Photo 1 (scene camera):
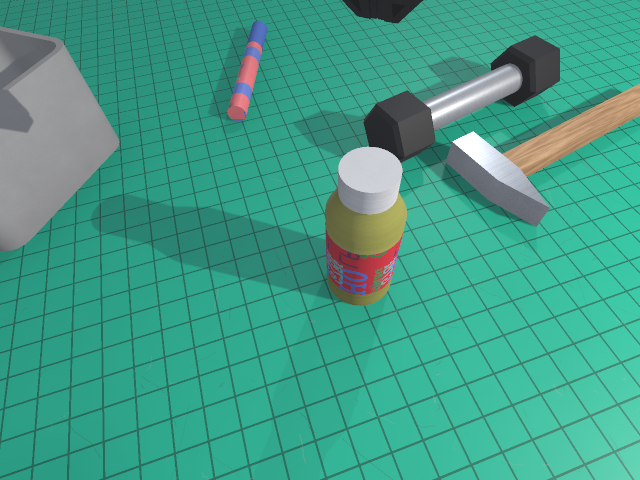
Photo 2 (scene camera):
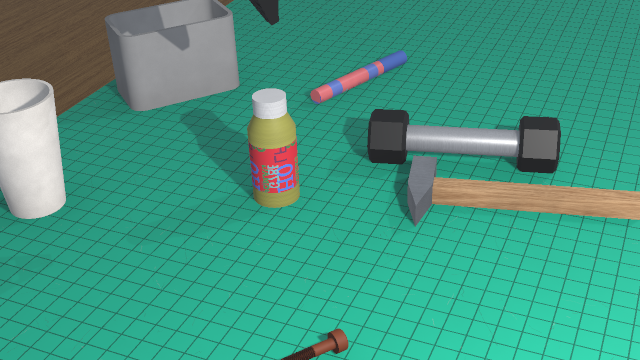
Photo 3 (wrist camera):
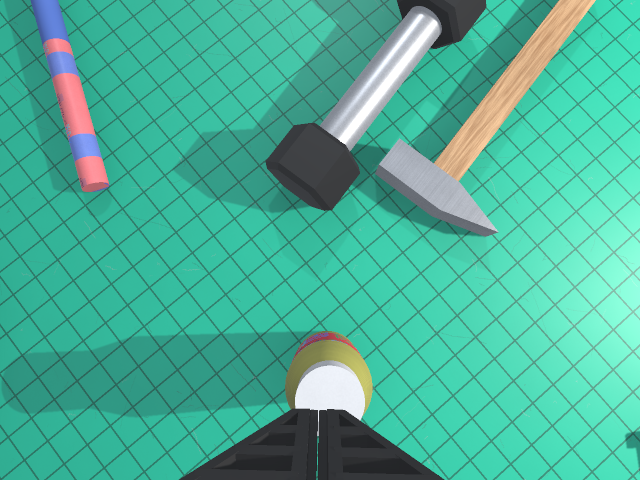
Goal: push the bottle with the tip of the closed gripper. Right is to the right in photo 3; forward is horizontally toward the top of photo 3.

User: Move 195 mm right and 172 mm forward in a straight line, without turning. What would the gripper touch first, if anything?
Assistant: Nothing
